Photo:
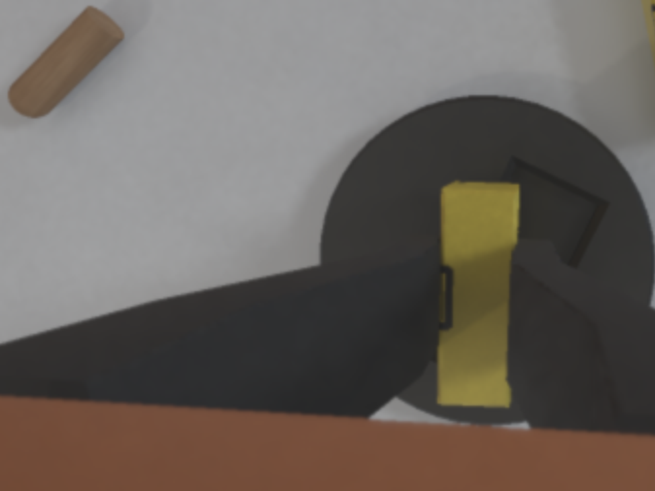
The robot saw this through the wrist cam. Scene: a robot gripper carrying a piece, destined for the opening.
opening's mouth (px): (511, 281)
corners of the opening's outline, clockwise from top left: (515, 166), (599, 206), (506, 388), (428, 351)
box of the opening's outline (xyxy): [428, 166, 599, 388]
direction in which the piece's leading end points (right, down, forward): [0.03, -0.19, 0.98]
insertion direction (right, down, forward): [0.06, -0.21, 0.98]

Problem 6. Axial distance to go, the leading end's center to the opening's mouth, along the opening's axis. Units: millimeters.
Can't tell exactly when looking along the axis: roughly 5 to 24 mm. A look from the side would help.
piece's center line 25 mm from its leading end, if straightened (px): (472, 302)
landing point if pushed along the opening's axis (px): (487, 270)

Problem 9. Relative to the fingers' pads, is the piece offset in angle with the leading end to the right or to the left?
left

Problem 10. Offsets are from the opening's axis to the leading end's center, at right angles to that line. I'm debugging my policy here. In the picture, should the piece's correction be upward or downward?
Downward

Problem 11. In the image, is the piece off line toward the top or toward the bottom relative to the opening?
Toward the top

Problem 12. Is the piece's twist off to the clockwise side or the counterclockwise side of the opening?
counterclockwise

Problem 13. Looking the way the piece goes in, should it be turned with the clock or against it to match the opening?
With it

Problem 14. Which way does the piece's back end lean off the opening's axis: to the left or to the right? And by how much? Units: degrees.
right, 2°

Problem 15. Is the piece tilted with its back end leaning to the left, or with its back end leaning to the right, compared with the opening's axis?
right

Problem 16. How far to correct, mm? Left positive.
-6 mm

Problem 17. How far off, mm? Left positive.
6 mm
